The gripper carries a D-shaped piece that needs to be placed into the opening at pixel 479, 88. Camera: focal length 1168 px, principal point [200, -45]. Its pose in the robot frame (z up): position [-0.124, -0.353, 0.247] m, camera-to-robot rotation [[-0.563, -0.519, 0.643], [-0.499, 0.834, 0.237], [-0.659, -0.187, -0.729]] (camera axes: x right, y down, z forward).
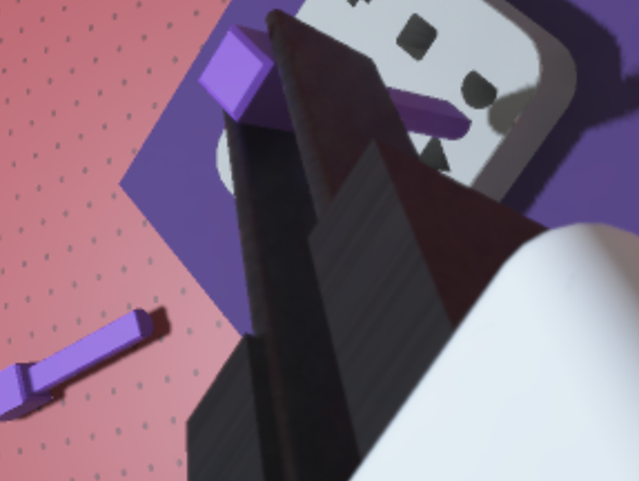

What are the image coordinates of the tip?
[454, 120]
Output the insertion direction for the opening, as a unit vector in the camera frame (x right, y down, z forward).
[0.66, 0.19, 0.73]
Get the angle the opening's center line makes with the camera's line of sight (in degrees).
28.7
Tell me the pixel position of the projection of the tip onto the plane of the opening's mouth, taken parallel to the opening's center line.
[478, 124]
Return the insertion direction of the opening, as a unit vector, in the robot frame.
[0.00, 0.00, -1.00]
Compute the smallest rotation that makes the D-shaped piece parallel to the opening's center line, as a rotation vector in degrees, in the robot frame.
[0, -2, 0]
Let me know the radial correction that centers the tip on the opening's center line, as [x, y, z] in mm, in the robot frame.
[4.3, -5.9, 0.0]
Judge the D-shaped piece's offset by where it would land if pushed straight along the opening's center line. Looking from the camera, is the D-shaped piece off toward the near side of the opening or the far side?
Near side
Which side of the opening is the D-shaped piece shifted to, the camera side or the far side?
The camera side, 1.2 mm.
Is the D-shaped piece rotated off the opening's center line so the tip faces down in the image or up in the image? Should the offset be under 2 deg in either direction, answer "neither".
neither
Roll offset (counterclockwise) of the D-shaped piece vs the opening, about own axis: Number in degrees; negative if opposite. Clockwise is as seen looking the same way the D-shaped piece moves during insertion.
0.4
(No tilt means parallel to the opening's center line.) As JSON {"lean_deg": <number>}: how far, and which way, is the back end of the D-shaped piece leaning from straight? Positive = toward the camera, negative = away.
{"lean_deg": -1.8}
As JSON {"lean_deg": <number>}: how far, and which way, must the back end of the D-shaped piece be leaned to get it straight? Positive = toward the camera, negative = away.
{"lean_deg": 1.8}
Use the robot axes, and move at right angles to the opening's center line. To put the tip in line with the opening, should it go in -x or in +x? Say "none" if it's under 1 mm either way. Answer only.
+x
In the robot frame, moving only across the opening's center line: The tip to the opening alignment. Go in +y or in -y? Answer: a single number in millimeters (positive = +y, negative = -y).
-5.9
